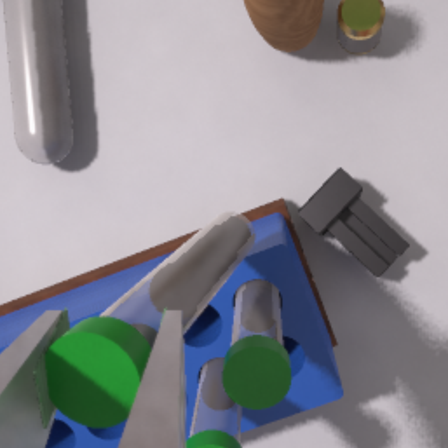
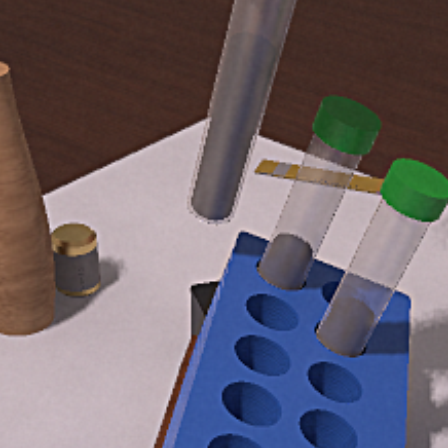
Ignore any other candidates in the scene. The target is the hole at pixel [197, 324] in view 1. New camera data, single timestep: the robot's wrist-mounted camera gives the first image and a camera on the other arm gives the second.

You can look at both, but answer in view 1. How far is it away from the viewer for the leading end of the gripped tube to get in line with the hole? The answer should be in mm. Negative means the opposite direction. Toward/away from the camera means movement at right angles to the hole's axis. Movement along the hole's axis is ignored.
+41.9

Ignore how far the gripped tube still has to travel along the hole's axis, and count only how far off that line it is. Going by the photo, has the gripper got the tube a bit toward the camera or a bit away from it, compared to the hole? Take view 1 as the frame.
A bit toward the camera, 41.9 mm.

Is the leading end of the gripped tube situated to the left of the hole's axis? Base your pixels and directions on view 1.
No

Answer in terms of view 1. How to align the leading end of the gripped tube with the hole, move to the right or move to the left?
Left

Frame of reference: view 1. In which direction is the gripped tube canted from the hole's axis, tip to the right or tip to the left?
Right

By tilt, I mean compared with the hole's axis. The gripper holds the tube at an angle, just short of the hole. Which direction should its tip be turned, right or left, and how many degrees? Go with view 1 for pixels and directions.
Left, 11 degrees
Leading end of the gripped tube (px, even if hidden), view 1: (232, 234)
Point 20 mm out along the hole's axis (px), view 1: (192, 345)
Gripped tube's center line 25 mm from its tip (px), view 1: (214, 253)
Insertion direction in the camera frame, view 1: [0.00, -0.30, 0.95]
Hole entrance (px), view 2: (272, 312)
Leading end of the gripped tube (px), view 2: (210, 209)
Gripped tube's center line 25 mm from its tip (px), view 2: (225, 152)
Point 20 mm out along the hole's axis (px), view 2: (293, 266)
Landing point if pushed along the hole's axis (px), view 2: (200, 238)
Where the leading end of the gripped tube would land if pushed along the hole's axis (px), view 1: (233, 226)

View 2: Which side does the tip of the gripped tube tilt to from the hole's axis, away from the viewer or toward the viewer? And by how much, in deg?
11 degrees away
